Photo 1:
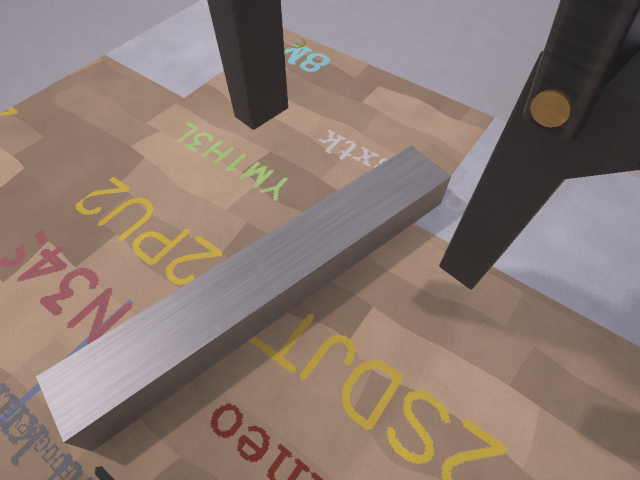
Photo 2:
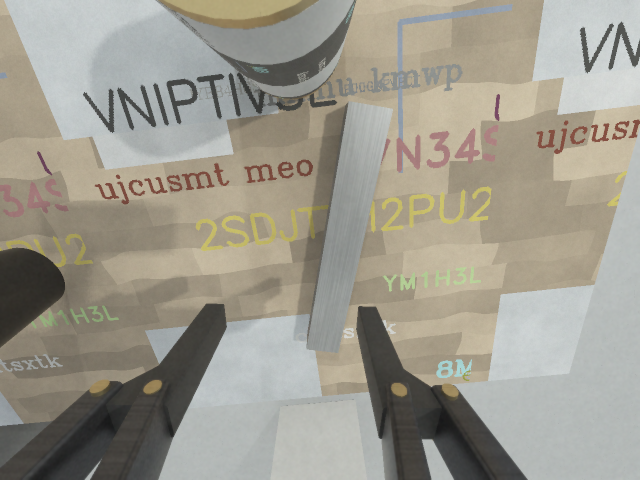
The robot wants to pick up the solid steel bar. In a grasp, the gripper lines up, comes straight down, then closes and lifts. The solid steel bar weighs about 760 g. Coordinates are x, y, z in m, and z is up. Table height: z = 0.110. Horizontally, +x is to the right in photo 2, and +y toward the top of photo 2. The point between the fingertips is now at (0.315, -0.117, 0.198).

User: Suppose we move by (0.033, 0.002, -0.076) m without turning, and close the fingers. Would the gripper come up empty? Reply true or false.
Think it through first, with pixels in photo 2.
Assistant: Open fingertips: (304, 249) and (387, 251)
Their height above the table: 0.012 m
Way in: clear.
The fingers overlap it by 0.009 m from their tips.
Width at the pads: 0.027 m
Once gripped, the pads press on it about 5° from head-on.
Weight: about 760 g
Center of mass: (341, 243), 0.004 m horizontally from the middle of where it's gripped
The pads can hold that.
Answer: false

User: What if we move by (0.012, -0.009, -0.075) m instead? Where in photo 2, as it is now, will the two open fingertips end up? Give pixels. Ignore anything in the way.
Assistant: (276, 263) and (358, 265)

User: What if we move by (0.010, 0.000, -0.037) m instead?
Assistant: (262, 277) and (364, 279)
